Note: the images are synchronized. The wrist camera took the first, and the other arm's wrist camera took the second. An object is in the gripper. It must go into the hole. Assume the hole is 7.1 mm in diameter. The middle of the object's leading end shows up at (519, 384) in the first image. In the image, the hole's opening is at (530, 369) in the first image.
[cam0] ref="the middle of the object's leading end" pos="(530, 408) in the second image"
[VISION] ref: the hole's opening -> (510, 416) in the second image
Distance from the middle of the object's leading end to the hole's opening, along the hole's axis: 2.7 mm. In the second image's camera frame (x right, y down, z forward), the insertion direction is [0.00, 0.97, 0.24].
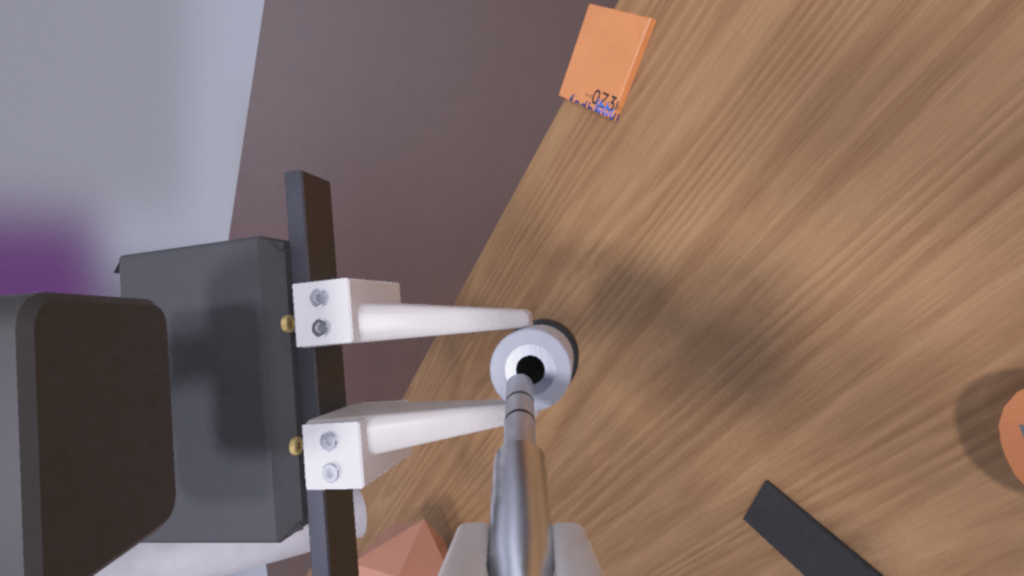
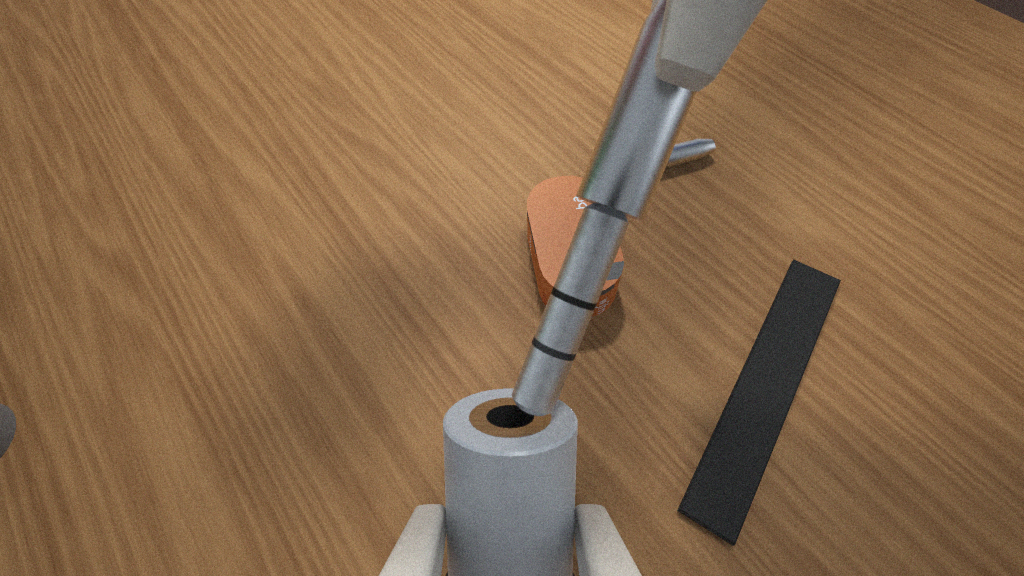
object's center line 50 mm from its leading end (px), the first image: (520, 548)
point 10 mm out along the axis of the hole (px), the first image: (526, 375)
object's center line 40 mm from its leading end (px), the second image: (638, 136)
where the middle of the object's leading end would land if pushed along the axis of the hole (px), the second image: (529, 425)
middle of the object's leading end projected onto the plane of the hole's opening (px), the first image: (520, 382)

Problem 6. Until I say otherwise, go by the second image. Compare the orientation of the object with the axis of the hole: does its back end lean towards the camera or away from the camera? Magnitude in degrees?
away, 5°

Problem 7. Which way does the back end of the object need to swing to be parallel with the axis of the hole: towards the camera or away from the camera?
towards

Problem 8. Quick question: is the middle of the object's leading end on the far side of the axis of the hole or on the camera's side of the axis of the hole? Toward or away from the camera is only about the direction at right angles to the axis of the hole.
camera's side

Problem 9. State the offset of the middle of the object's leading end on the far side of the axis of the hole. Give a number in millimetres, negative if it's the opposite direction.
-2.5

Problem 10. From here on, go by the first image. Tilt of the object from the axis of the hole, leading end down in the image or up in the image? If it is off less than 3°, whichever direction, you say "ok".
up

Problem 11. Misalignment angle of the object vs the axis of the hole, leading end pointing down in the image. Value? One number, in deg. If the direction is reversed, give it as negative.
-20
